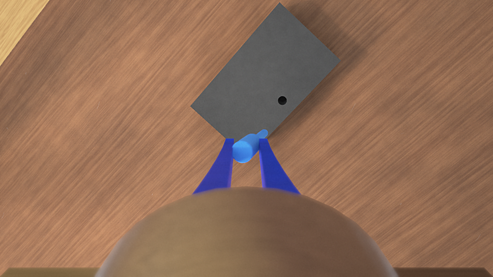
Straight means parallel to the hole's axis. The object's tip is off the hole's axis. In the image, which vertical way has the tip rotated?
Down

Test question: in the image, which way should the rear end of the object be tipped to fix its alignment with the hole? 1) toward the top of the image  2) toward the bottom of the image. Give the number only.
2

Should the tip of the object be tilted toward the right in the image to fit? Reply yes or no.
no

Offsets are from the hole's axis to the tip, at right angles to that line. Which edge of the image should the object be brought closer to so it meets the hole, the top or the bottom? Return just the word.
top

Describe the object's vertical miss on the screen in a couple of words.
Too far down

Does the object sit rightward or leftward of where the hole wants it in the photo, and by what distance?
Leftward, 13 mm
